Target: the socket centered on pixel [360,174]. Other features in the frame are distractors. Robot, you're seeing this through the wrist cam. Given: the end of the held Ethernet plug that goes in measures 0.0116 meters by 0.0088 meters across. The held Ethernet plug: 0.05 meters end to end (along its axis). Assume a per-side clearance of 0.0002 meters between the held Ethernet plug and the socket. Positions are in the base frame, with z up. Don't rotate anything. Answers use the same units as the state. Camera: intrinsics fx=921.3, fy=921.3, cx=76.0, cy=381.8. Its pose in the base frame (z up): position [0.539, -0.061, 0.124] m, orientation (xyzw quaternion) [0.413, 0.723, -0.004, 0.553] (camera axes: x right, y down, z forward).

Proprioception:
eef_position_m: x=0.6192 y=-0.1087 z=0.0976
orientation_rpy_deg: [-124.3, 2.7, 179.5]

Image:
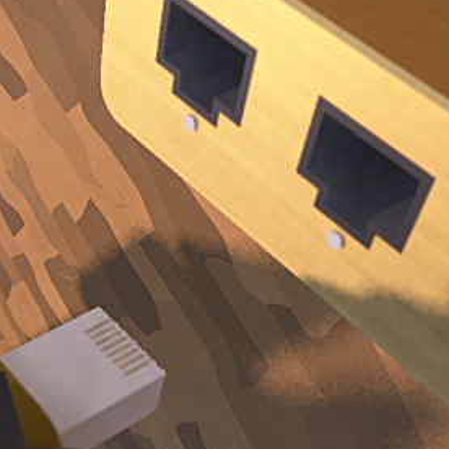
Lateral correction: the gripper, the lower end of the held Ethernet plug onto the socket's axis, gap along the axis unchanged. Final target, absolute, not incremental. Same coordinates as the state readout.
x=0.5958 y=-0.1003 z=0.0976

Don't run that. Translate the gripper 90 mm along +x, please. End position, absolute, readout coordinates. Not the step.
x=0.7092 y=-0.1087 z=0.0976
